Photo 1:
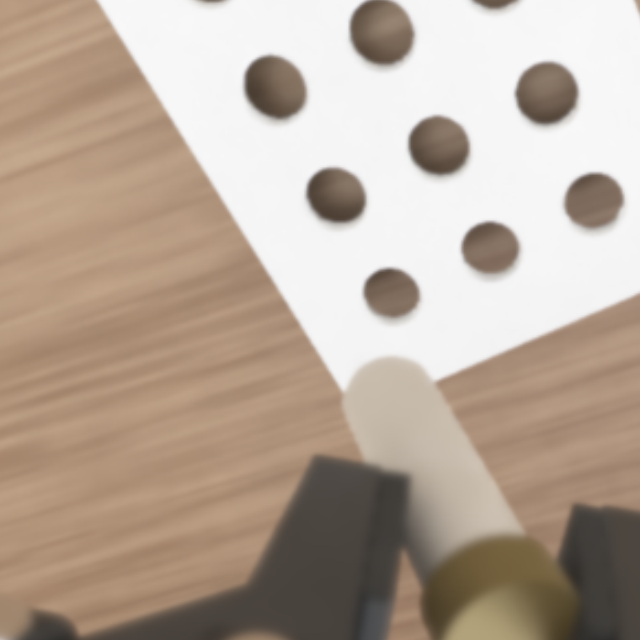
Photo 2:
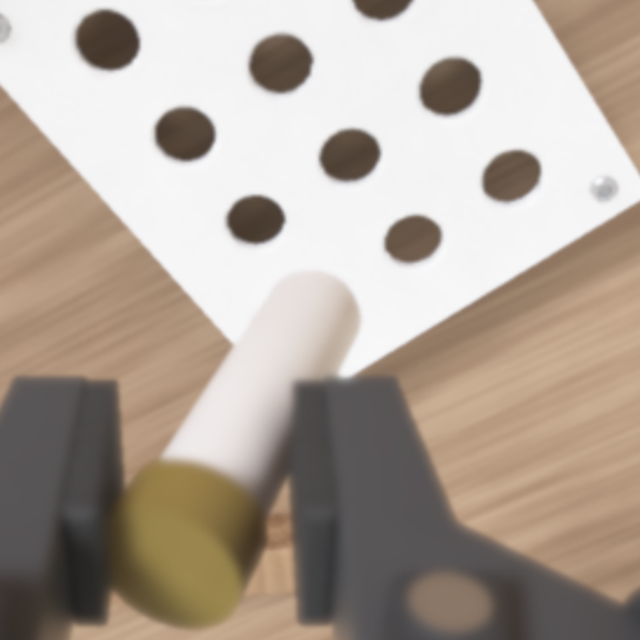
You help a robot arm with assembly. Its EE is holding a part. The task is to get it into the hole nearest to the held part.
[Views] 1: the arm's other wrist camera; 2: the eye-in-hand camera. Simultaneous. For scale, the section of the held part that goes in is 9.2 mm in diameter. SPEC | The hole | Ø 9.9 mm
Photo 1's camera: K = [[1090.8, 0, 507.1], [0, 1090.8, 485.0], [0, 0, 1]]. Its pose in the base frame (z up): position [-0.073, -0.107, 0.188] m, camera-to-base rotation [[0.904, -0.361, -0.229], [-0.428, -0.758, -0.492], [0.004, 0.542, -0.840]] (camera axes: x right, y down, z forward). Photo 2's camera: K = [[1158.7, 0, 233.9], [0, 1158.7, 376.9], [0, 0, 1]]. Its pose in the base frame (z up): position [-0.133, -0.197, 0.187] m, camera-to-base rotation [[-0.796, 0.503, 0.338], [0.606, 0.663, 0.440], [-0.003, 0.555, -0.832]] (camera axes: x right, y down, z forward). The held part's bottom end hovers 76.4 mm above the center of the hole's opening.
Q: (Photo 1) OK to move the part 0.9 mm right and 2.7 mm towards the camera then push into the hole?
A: No. Swing the part's rear end 20° left, pivoting on its leading end. Then make that move, and slide it straight in.
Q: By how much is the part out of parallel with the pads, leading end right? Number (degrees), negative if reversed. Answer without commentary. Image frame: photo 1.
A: -20
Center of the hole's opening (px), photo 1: (438, 148)
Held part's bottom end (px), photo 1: (386, 392)
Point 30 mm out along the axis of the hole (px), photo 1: (427, 212)
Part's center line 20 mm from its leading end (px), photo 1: (446, 508)
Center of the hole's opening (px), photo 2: (281, 67)
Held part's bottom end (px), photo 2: (317, 308)
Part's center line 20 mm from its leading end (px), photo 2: (247, 430)
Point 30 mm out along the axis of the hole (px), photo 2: (288, 144)
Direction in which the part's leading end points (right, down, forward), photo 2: [0.34, -0.54, 0.77]
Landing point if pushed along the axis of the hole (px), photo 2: (288, 49)
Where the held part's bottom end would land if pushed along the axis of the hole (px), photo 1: (429, 164)
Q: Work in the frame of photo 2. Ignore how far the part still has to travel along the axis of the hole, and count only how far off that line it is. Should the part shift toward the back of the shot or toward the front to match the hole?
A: Toward the back
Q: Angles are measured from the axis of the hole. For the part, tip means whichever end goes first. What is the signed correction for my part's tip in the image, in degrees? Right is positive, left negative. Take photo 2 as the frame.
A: -20°
